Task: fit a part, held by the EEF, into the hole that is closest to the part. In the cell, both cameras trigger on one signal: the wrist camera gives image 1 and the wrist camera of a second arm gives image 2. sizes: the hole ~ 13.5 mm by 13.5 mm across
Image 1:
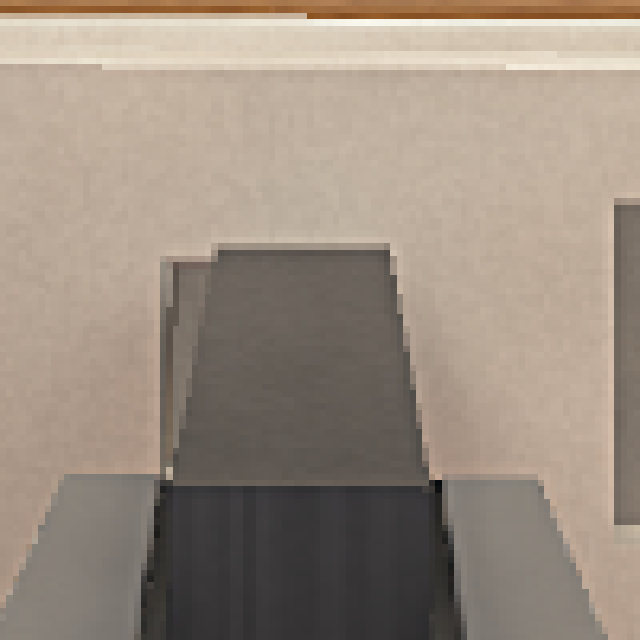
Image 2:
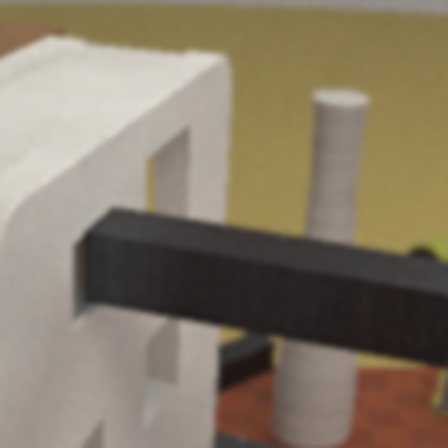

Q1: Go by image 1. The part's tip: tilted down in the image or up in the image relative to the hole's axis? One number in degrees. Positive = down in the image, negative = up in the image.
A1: 0

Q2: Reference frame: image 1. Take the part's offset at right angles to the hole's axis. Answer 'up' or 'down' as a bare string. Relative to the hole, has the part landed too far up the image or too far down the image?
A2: up

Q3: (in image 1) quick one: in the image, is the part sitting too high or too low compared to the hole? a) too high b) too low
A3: a
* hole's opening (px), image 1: [270, 370]
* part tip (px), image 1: [302, 336]
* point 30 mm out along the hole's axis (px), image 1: [264, 463]
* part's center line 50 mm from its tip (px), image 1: [300, 499]
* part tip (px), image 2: [98, 253]
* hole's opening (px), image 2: [92, 271]
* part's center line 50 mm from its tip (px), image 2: [413, 308]
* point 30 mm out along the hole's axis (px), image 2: [277, 304]
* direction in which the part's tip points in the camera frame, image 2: [-0.94, -0.18, 0.29]
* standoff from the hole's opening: 0 mm
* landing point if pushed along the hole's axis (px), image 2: [97, 253]
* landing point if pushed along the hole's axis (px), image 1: [302, 336]

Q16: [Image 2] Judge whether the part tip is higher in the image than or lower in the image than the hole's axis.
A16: higher

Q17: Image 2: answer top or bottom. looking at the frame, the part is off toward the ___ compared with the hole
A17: top
